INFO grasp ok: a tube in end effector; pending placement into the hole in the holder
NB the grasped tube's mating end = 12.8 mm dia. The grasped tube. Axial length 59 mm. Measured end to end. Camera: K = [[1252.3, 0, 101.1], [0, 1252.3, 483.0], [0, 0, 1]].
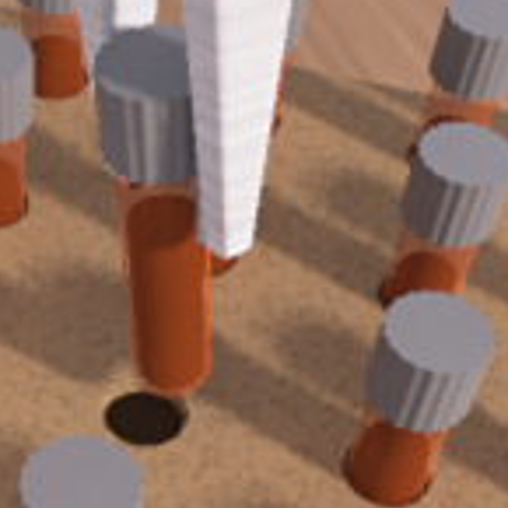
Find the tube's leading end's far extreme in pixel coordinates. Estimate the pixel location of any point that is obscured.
(174, 343)
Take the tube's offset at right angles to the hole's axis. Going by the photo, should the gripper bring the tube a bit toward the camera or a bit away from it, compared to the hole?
A bit toward the camera, 2.7 mm.
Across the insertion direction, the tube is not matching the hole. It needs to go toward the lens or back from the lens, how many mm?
Toward the lens, 2.7 mm.
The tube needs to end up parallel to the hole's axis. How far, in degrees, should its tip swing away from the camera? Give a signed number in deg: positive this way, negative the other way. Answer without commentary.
-2
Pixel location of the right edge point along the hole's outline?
(186, 416)
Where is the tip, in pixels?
(171, 370)
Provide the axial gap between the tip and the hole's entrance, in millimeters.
8.1 mm
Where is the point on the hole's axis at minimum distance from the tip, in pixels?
(147, 379)
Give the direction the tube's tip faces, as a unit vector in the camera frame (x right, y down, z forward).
[0.08, 0.58, 0.81]
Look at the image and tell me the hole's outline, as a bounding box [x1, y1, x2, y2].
[102, 380, 185, 444]
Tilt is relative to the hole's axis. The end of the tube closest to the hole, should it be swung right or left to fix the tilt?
It should be swung left.
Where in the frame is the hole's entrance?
(144, 411)
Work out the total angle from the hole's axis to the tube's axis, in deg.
7°
